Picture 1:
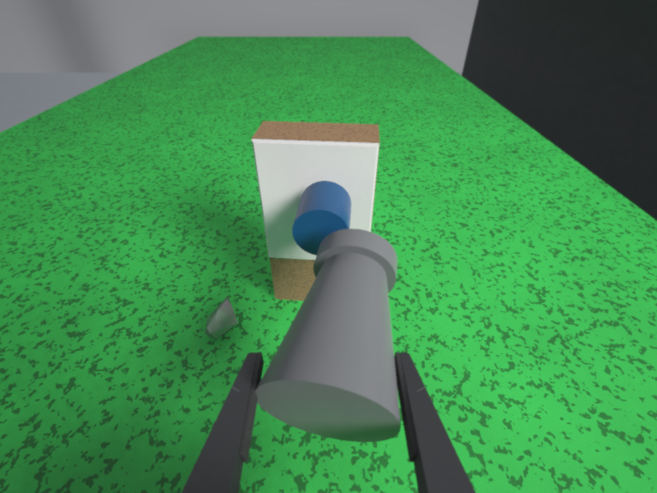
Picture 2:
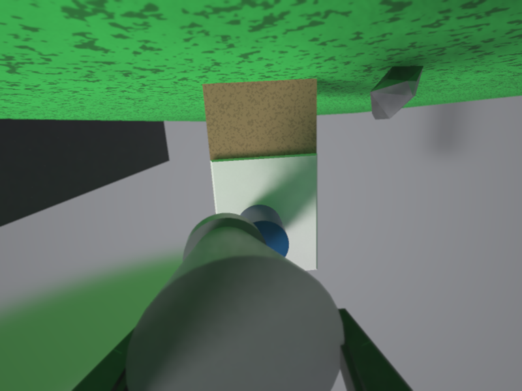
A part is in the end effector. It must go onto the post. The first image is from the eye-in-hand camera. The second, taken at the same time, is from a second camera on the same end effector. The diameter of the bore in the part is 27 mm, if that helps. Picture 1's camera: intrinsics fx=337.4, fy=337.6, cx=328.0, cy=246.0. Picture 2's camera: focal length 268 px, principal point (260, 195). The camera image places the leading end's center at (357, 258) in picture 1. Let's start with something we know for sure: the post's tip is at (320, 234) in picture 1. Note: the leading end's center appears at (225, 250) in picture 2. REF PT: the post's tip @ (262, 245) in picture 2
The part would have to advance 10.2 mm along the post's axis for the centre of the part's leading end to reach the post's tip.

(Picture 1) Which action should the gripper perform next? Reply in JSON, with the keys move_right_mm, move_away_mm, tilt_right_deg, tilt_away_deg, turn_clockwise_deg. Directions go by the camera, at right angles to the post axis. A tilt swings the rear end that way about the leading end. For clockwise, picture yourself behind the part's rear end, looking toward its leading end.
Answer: {"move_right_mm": -16.9, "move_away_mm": -3.1, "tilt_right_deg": 7, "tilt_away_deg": -7, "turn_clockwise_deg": 0}
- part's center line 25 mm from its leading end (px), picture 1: (347, 306)
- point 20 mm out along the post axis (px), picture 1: (315, 264)
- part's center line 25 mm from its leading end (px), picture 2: (229, 275)
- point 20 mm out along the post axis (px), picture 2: (266, 267)
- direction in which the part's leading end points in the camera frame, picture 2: [-0.18, -0.14, 0.97]
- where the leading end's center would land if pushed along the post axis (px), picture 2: (226, 240)
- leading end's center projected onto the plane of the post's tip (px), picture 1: (357, 243)
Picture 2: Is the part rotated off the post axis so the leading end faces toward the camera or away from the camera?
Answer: away
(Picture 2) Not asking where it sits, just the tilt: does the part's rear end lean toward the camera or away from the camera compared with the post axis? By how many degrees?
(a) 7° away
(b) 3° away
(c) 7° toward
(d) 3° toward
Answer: c
